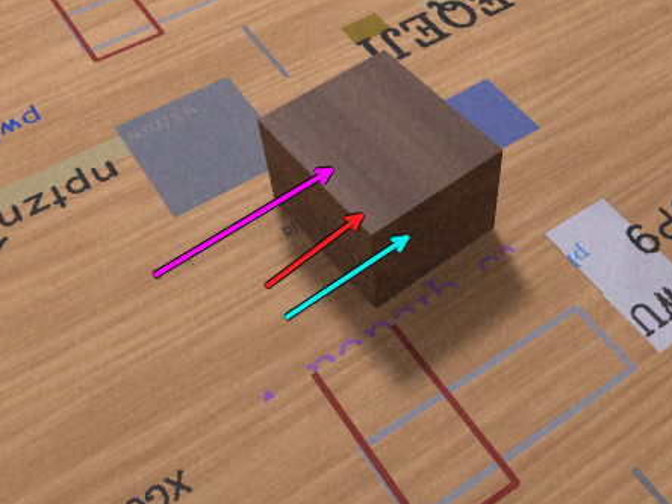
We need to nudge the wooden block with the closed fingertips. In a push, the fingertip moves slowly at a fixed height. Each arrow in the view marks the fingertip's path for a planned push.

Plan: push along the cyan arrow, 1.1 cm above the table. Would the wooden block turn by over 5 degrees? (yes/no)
yes
